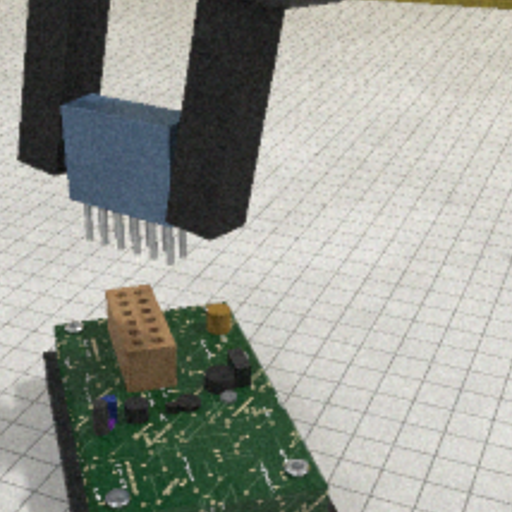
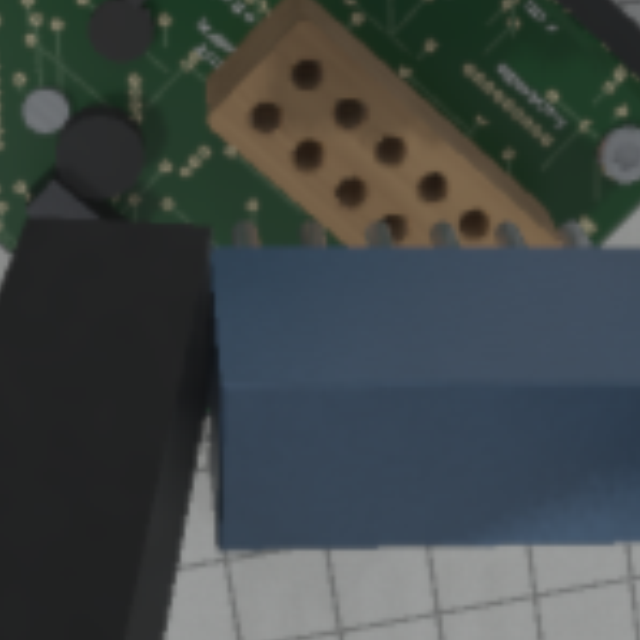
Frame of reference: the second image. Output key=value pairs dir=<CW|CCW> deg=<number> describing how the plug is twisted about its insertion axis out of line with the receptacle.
dir=CCW deg=41

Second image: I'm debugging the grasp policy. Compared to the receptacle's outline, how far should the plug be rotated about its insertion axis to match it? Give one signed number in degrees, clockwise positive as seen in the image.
41°

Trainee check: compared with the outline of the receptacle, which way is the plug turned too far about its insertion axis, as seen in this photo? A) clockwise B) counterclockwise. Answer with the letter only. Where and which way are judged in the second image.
B

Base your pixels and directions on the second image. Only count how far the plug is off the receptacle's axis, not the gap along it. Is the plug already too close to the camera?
Yes

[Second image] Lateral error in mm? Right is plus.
-0.7 mm

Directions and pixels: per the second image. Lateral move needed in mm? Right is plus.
0.7 mm

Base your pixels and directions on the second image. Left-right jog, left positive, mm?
-0.7 mm
